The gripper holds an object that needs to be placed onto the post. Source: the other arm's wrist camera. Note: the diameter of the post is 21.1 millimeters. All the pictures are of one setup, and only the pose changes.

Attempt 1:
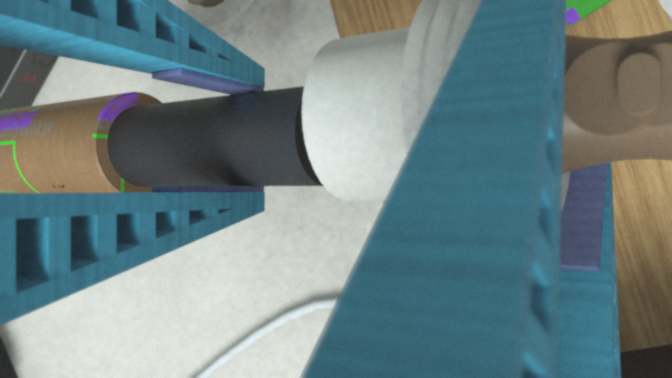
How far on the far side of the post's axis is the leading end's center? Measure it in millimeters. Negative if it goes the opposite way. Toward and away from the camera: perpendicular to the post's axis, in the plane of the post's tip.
0.5

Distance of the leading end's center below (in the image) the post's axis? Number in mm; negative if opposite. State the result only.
-2.6
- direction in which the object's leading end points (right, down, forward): [-0.84, 0.00, 0.54]

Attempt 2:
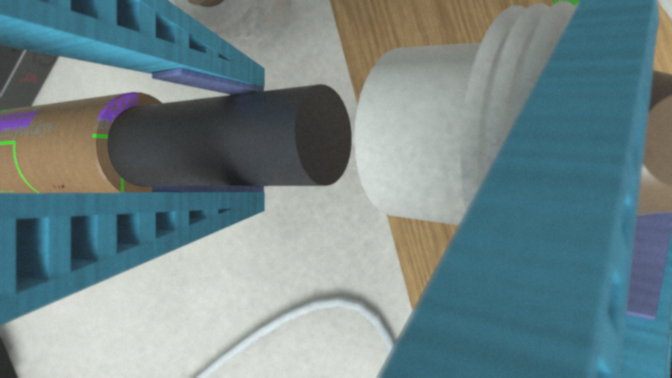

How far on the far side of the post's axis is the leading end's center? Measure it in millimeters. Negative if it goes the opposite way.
2.0

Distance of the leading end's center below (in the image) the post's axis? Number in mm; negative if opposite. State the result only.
0.5
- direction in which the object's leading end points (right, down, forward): [-0.80, -0.10, 0.59]

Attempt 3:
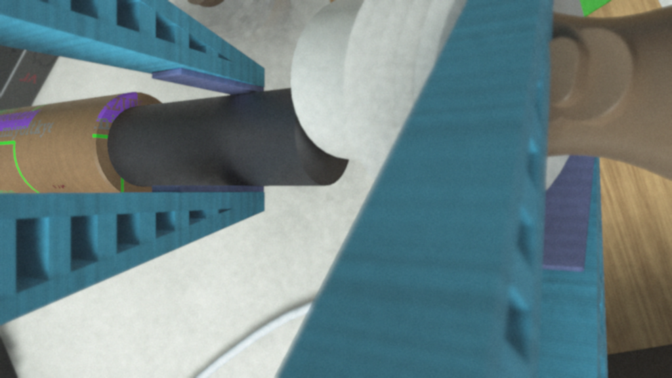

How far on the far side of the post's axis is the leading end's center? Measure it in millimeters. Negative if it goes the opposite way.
4.2

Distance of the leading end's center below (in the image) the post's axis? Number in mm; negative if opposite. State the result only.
-10.7
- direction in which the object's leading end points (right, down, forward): [-0.63, -0.17, 0.76]

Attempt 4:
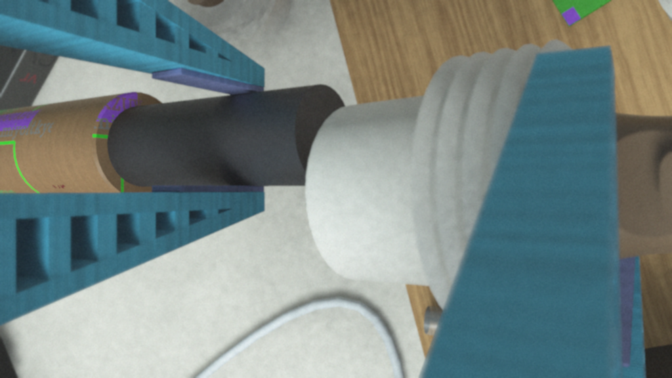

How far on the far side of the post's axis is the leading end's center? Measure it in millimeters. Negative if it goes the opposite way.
-6.9

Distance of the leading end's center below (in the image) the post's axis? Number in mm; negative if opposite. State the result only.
11.5
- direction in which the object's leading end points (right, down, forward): [-0.82, 0.02, 0.58]

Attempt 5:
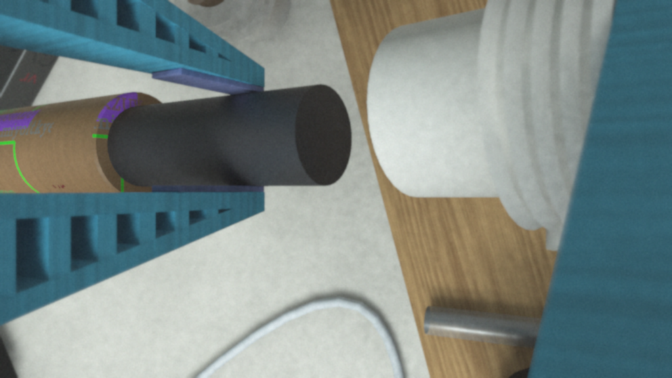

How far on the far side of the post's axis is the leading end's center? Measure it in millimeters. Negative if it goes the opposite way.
2.1

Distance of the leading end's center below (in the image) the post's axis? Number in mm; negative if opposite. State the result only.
-3.3
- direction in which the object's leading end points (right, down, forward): [-0.79, 0.01, 0.62]

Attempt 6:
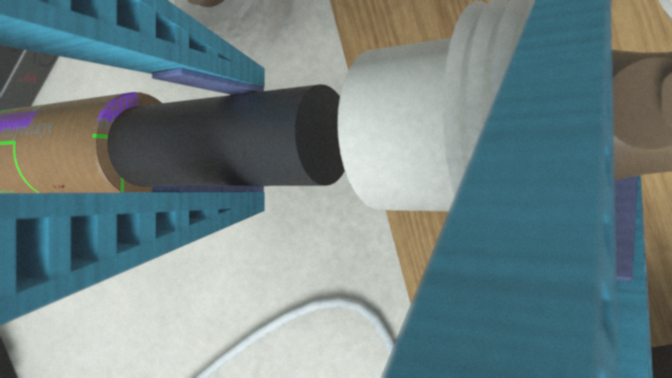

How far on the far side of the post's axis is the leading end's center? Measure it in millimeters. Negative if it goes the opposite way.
4.8

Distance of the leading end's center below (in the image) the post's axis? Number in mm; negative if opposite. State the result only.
-0.3
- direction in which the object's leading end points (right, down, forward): [-0.84, 0.00, 0.54]
